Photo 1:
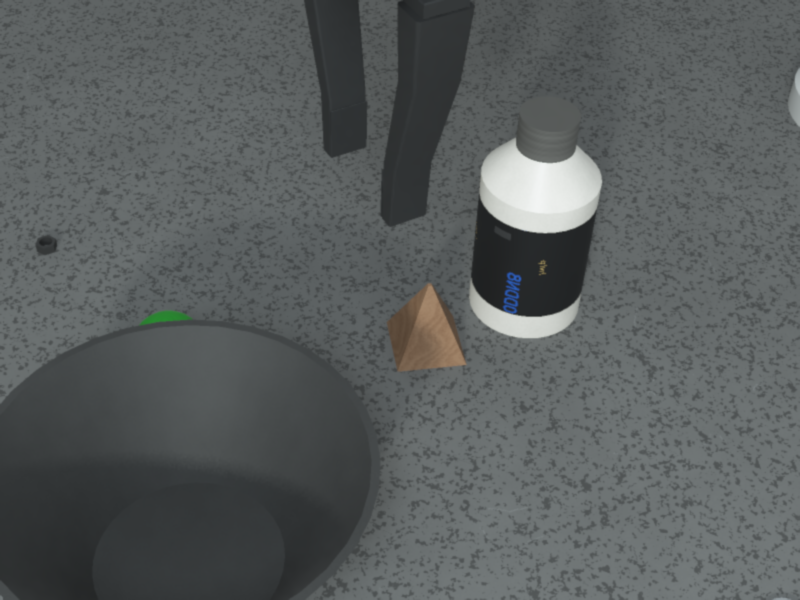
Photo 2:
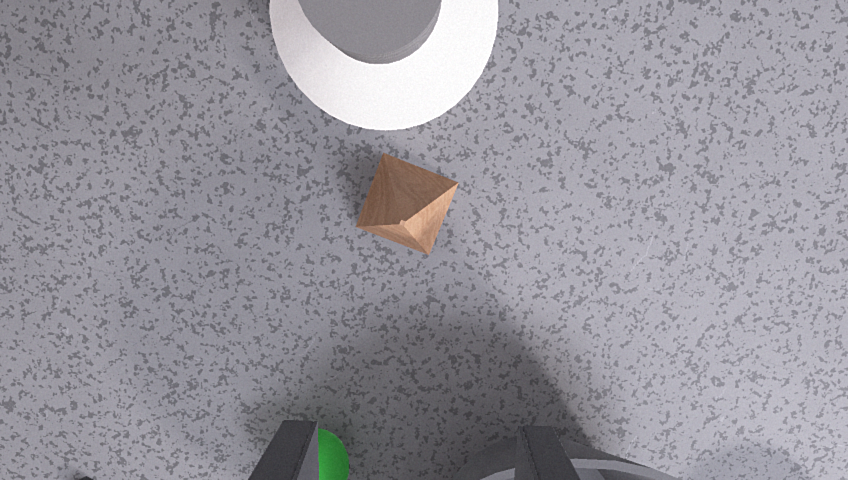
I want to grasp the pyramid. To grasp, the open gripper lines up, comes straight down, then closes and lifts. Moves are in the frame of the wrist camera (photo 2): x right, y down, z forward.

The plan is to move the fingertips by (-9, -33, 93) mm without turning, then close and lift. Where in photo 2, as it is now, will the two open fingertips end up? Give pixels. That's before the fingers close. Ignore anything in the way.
(343, 275) and (451, 278)

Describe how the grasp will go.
The fingers miss it, and close on air.

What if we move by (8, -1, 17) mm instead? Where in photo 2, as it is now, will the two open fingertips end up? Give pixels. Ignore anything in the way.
(363, 422) and (534, 426)

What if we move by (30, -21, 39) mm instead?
(447, 329) and (593, 332)
